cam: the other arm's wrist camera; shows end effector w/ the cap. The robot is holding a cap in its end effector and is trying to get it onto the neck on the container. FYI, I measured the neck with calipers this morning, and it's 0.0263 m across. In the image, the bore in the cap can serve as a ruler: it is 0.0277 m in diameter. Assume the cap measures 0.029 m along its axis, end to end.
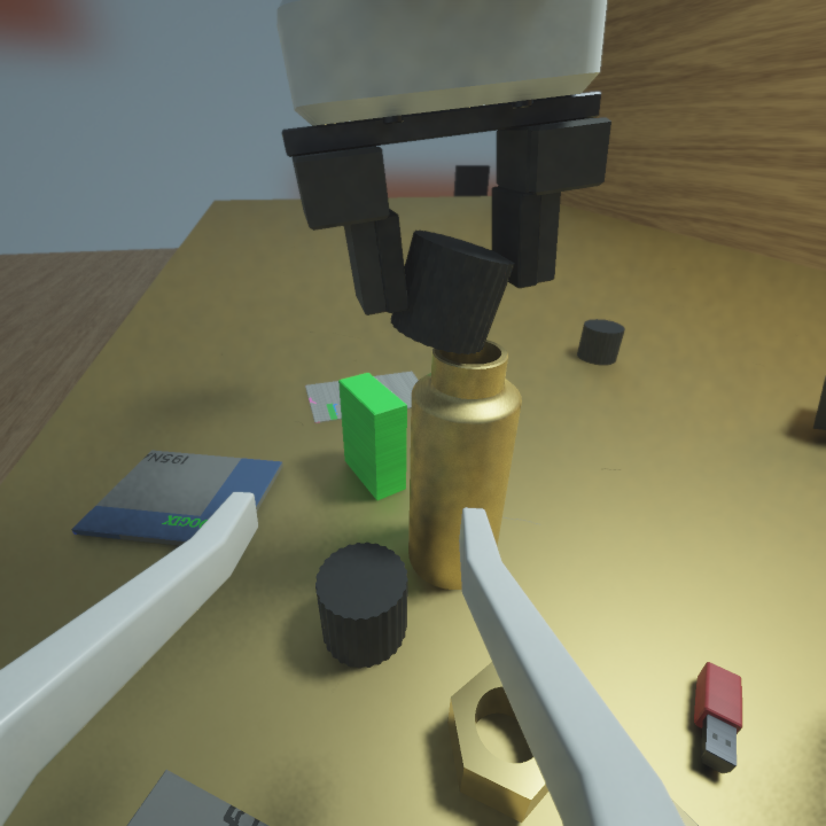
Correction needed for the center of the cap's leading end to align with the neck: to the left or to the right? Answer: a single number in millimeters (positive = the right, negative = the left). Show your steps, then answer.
Leading end at (437, 332), neck at (470, 350)
Gap along the axis ≈ 5.5 mm
Pushed straight on, it lands at (436, 347)
Its miss has a component of 34.0 px to the left
Scale that way ≈ 2.88 px/mm
Offset = 34.0 / 2.88 = 11.8 mm
Final answer: 11.8
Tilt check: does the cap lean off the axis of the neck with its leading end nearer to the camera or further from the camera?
nearer
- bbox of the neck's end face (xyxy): [434, 336, 506, 366]
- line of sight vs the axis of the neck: 66°
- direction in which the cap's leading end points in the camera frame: [-0.27, 0.84, 0.46]
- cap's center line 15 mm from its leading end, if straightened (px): (439, 289)
